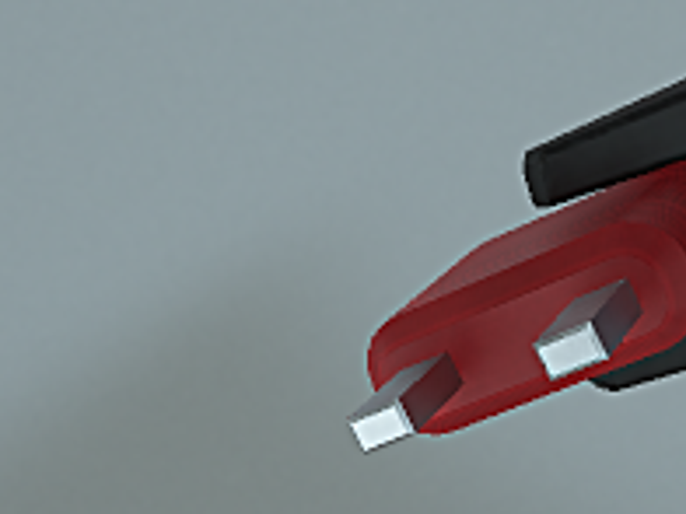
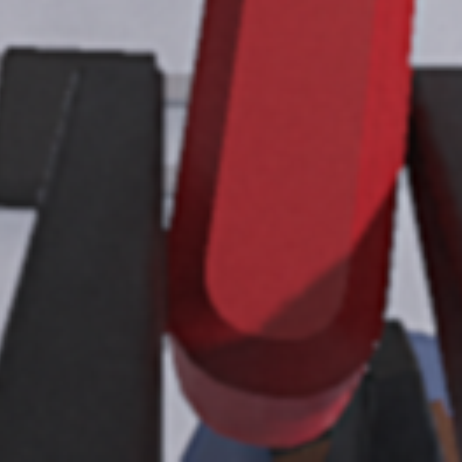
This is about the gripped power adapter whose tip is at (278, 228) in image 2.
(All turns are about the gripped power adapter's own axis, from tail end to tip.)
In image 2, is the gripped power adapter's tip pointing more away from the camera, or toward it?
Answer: away

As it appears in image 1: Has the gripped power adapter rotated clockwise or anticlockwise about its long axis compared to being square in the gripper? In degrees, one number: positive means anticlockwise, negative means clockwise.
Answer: 9

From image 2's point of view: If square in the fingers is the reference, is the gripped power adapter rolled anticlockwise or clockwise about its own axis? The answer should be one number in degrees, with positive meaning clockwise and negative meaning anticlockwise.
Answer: 9

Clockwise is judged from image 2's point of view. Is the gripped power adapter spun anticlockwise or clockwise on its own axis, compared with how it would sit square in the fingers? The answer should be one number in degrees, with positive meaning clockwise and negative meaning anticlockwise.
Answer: 9
